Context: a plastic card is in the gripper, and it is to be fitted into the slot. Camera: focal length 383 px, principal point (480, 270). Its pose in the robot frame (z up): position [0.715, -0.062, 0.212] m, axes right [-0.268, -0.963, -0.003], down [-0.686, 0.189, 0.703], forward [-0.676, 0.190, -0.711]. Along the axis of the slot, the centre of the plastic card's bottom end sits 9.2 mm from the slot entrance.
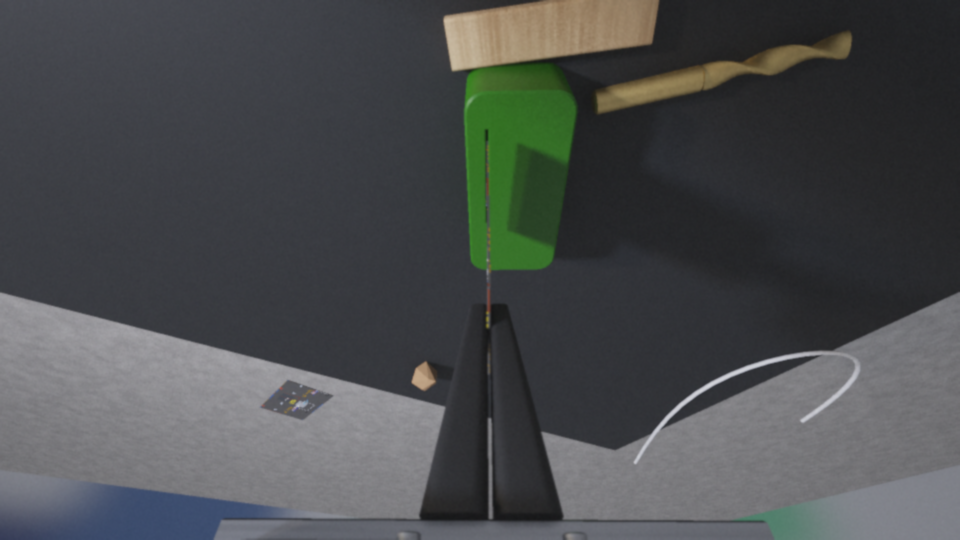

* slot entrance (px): (487, 181)
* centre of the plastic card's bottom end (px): (487, 190)
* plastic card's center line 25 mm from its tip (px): (487, 223)
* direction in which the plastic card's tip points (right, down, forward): [0.01, -0.73, 0.68]
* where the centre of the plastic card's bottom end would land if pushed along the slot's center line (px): (487, 181)

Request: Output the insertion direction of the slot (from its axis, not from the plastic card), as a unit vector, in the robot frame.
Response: [0.00, 0.00, -1.00]

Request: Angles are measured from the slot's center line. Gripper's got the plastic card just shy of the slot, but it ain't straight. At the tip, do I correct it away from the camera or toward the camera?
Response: Away

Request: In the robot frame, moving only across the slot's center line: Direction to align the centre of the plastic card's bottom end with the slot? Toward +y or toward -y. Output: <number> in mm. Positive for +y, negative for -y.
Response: 0.0

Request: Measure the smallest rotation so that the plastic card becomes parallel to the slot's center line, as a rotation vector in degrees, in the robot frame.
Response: [1, 2, 0]

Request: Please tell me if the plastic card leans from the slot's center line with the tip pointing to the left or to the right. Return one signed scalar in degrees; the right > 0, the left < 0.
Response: 0.4

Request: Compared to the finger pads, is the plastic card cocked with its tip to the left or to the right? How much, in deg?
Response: 0.0°

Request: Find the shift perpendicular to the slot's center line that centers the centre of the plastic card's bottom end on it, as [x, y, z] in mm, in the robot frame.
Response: [0.0, 0.0, 0.0]
